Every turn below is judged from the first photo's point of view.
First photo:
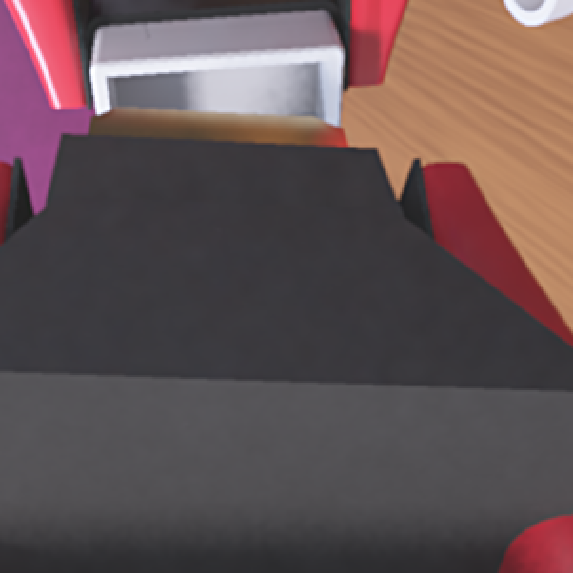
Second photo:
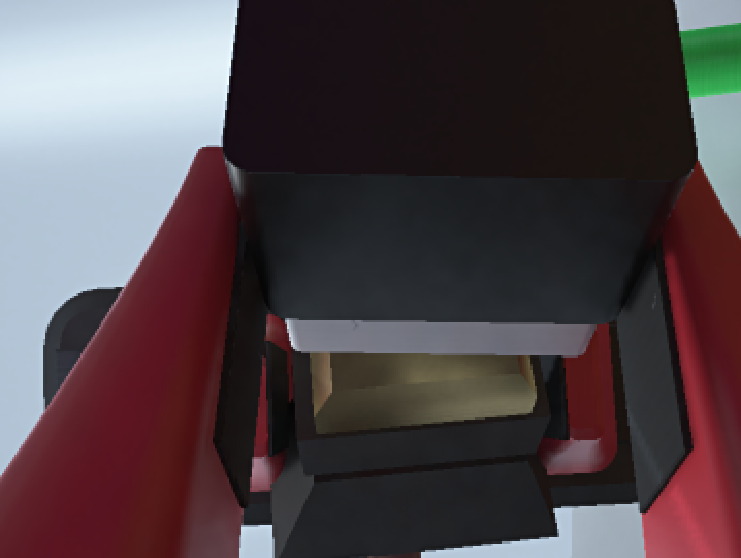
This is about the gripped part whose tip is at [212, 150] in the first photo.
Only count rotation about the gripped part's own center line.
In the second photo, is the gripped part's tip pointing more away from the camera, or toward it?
toward
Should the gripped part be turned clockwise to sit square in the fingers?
no
